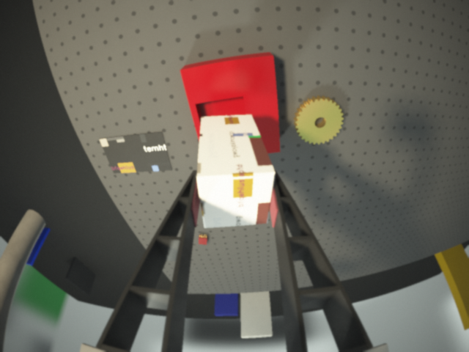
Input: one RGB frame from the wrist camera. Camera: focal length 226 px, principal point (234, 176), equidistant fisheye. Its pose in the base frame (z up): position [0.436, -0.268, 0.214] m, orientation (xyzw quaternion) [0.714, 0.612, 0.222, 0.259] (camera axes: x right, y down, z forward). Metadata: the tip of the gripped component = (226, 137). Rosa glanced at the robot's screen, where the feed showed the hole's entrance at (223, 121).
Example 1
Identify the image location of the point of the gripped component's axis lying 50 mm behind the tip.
(232, 173)

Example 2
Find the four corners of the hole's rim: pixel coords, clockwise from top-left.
(195, 104), (243, 96), (249, 138), (205, 144)

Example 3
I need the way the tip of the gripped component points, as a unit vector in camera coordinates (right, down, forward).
[-0.09, -0.61, 0.79]

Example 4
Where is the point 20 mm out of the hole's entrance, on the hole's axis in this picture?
(222, 131)

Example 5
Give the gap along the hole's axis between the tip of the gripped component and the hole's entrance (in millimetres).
31.0 mm

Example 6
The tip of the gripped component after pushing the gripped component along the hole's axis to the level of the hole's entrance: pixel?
(227, 120)

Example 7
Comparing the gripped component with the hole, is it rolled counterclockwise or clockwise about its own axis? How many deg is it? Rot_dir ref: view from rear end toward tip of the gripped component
Clockwise, 9°

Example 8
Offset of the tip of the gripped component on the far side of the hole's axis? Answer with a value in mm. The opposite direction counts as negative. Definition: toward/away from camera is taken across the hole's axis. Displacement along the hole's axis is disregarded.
-1.0

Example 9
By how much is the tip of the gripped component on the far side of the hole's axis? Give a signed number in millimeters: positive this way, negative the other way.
-1.0

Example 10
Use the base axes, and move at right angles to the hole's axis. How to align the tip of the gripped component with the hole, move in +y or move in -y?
-y

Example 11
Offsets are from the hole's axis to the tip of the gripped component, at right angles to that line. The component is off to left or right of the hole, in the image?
Right

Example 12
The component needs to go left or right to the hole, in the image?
Left

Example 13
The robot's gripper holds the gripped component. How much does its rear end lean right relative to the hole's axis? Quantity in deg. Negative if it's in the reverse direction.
5

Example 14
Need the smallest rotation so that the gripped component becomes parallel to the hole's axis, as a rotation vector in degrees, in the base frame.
[6, 1, 0]

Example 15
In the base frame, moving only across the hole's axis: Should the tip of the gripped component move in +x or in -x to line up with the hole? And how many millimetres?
-x, 0.1 mm

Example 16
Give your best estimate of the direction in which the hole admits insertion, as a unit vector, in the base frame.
[0.00, 0.00, -1.00]

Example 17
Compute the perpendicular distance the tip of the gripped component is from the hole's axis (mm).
4.5 mm
